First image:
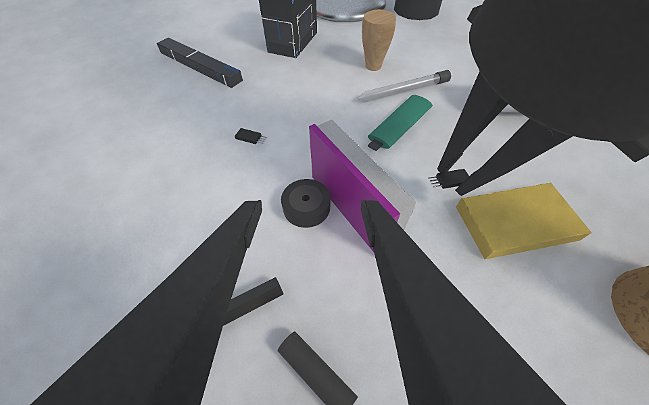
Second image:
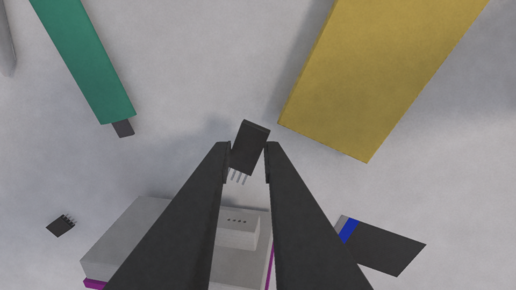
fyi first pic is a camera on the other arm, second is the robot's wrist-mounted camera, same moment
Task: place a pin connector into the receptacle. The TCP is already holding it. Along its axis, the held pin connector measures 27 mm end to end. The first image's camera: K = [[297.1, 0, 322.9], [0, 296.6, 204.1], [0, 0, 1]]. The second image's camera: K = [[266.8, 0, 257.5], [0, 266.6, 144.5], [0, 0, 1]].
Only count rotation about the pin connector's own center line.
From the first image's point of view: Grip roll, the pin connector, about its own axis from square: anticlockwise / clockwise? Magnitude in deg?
Anticlockwise, 12 degrees
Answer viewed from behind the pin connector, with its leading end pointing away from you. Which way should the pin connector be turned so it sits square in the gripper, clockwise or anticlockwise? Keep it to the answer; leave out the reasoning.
Anticlockwise
